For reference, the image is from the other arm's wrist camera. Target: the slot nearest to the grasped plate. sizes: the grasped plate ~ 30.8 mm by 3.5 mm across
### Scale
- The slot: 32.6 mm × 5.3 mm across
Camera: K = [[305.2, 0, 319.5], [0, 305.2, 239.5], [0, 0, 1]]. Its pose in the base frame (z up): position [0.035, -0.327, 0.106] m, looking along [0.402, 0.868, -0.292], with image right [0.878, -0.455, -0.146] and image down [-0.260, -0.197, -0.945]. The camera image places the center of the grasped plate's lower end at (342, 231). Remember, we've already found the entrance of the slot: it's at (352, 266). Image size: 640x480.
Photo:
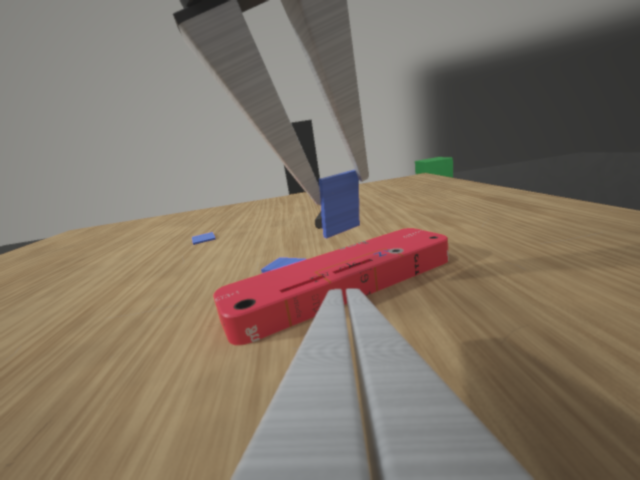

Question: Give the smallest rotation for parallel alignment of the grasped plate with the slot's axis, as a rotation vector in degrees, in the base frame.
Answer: [-10, 1, 0]

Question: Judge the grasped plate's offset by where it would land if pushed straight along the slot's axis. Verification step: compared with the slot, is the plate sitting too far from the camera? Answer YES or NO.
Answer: YES

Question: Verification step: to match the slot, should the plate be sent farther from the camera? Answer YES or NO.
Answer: NO

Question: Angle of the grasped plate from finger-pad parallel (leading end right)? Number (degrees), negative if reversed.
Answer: -19.1

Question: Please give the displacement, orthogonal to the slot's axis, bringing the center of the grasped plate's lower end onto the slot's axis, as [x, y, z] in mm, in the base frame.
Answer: [1.8, -5.9, 0.0]

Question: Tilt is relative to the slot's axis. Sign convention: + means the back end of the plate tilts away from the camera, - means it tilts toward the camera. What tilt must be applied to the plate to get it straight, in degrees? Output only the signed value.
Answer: +8.7

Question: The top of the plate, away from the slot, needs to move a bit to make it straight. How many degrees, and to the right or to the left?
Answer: 4.2° to the left

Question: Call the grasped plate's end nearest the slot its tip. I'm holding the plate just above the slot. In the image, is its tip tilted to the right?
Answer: No

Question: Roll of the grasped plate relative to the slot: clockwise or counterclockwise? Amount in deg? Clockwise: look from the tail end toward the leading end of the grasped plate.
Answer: Counterclockwise, 7.9 deg

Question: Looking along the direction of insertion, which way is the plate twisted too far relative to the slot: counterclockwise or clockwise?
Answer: counterclockwise

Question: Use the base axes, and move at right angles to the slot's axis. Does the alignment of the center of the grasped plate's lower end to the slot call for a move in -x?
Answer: No

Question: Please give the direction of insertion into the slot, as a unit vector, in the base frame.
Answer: [0.00, 0.00, -1.00]

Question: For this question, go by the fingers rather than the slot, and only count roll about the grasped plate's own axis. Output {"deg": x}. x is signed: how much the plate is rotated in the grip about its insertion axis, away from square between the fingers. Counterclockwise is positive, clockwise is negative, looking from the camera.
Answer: {"deg": 16.2}

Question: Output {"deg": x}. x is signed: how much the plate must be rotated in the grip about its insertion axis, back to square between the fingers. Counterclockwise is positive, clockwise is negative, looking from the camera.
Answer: {"deg": -16.2}

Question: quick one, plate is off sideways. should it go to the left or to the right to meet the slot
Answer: to the right

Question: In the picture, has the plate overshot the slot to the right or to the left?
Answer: It has overshot to the left.
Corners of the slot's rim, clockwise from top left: (331, 271), (369, 258), (373, 260), (335, 274)
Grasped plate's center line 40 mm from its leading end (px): (339, 175)
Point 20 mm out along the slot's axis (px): (349, 239)
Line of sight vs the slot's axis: 67.4 deg
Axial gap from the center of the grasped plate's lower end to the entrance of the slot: 25.5 mm
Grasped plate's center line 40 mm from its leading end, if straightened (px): (334, 174)
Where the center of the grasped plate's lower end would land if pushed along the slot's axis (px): (346, 264)
